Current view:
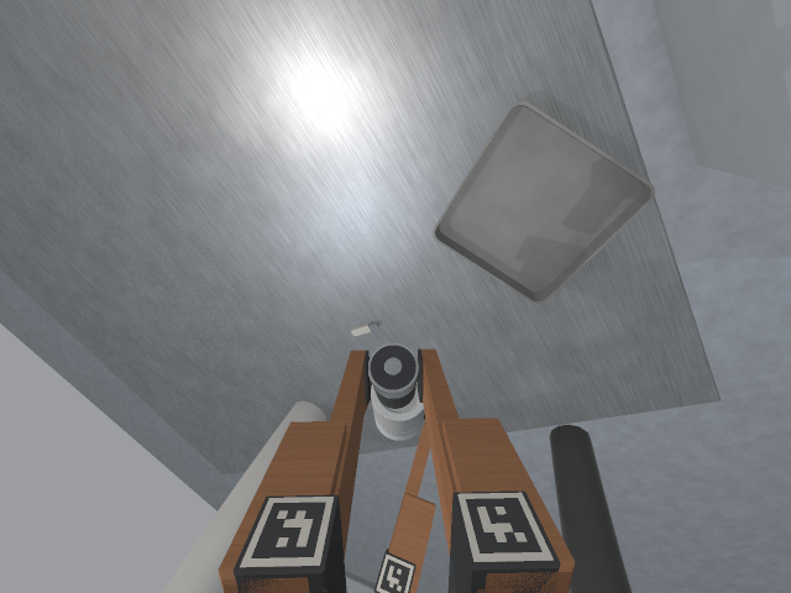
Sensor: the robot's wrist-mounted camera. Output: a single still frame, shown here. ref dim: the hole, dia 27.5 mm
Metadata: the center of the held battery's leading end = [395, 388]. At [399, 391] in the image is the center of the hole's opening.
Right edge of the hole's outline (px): [419, 391]

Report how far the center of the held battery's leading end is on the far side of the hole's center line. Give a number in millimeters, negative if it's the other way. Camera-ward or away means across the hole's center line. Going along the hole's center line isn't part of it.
-4.4

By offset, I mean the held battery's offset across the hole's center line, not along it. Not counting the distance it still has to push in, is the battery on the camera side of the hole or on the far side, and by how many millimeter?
On the camera side, 4.4 mm.
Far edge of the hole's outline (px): [399, 373]
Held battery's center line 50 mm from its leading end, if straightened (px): [395, 350]
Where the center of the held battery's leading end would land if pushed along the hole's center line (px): [395, 397]

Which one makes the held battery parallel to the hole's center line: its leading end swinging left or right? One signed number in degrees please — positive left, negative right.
1.1

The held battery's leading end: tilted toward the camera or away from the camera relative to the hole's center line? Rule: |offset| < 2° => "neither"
Away

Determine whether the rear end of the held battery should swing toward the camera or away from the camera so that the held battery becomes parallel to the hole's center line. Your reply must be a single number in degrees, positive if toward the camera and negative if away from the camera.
-10.5
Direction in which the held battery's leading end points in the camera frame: [0.03, 0.44, 0.90]
